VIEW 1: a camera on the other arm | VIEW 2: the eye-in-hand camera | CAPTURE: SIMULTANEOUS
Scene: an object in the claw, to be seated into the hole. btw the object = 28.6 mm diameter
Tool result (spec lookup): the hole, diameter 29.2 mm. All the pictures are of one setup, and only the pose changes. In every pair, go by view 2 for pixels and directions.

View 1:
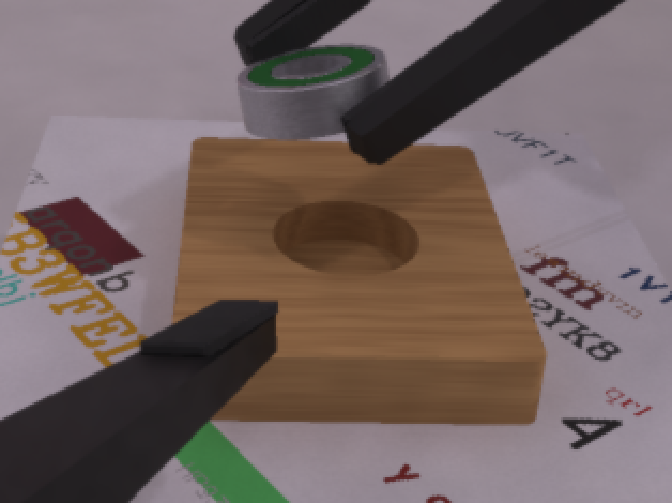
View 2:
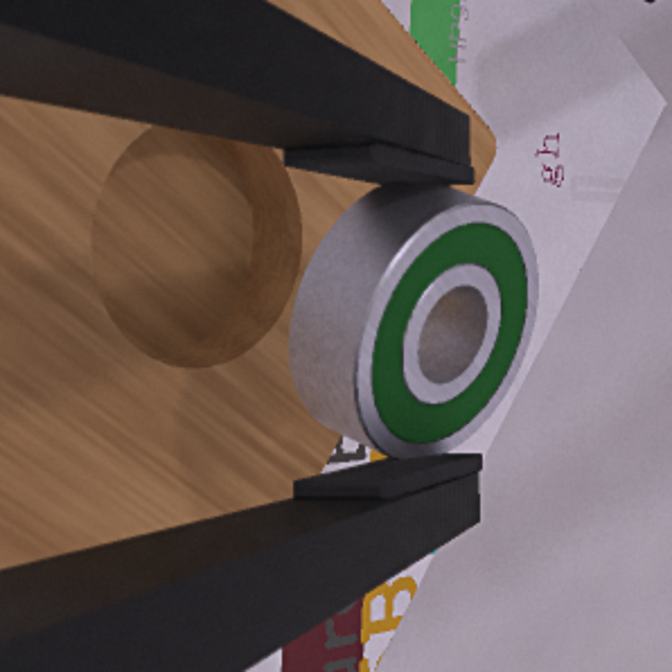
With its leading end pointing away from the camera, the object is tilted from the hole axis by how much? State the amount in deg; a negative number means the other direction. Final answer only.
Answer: -7
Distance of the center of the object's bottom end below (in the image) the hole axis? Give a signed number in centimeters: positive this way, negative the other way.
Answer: 0.5
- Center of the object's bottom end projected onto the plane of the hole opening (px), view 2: (236, 286)

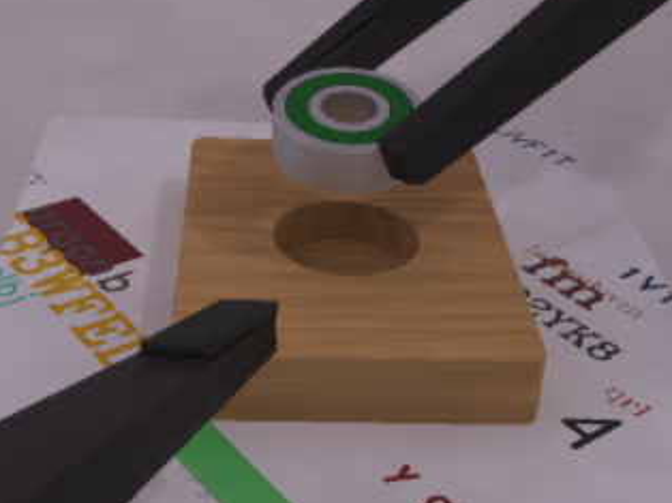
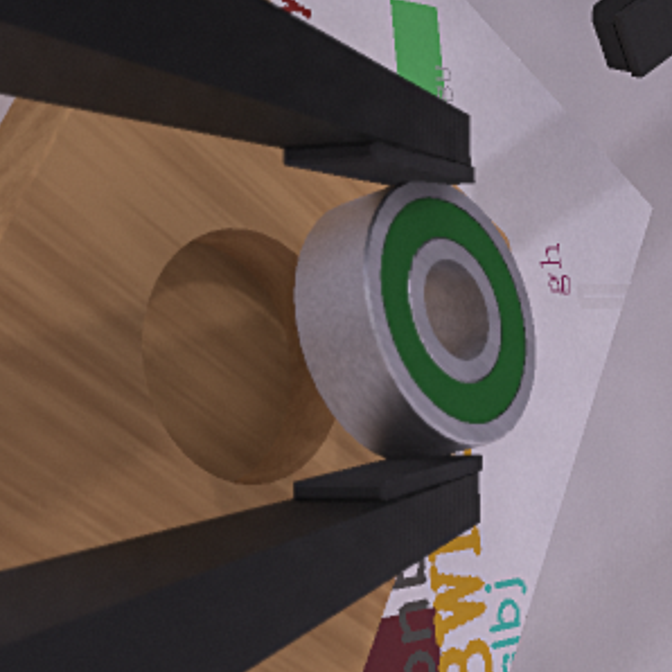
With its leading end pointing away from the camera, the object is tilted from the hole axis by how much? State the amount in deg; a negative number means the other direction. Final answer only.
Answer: -7
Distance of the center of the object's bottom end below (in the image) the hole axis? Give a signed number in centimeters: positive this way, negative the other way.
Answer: 0.0
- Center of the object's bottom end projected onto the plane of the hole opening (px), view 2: (262, 352)

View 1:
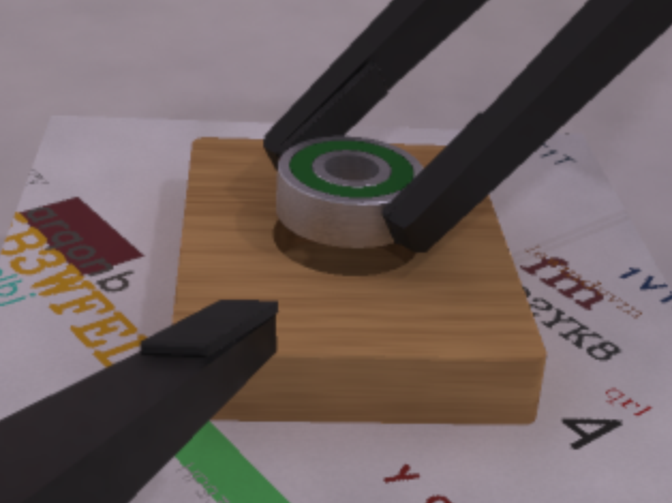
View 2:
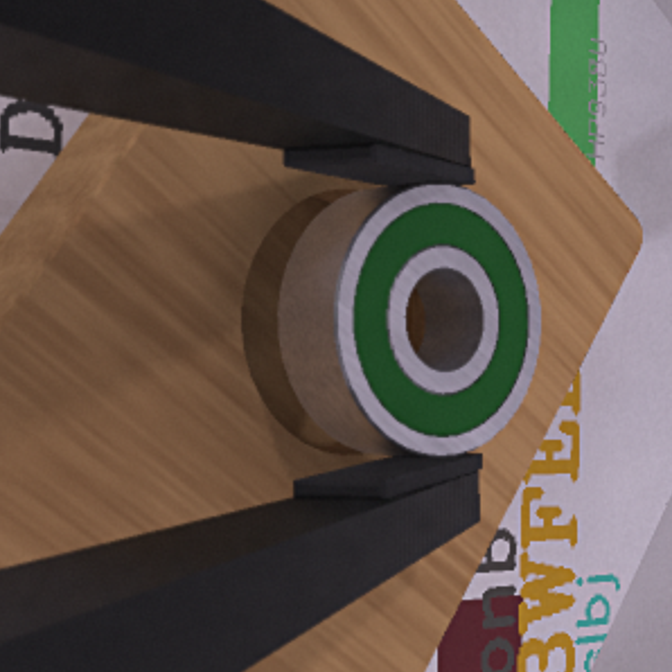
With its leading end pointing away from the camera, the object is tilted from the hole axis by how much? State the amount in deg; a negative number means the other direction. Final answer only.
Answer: 0
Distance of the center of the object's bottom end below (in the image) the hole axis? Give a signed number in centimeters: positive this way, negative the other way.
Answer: 0.0
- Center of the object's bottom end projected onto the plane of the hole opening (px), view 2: (352, 322)

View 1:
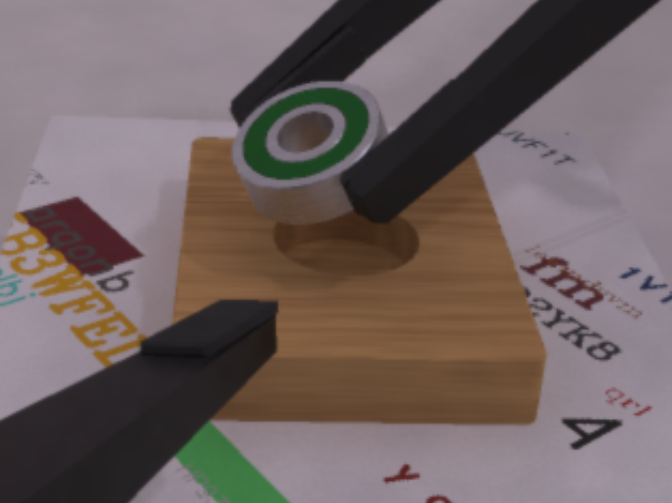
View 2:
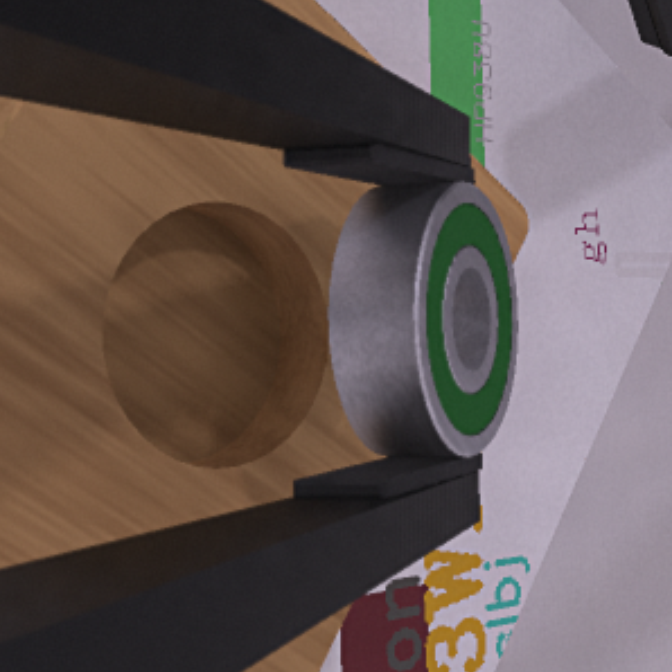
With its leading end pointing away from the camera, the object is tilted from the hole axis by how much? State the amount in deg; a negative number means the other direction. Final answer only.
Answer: -26
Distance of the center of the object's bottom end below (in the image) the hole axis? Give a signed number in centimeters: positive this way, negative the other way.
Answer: -0.1
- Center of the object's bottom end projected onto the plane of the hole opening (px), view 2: (287, 323)
